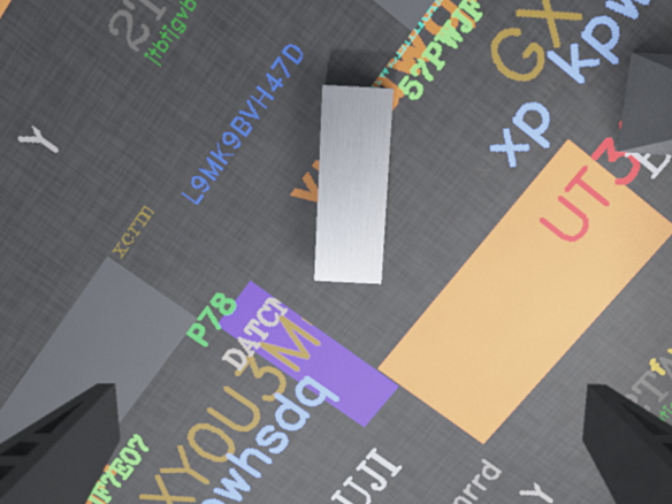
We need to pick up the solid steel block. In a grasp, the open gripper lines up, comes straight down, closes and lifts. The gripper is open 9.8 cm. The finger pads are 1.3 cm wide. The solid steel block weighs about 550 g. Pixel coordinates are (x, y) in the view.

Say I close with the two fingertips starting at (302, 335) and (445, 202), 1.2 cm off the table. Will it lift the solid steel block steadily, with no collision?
No.
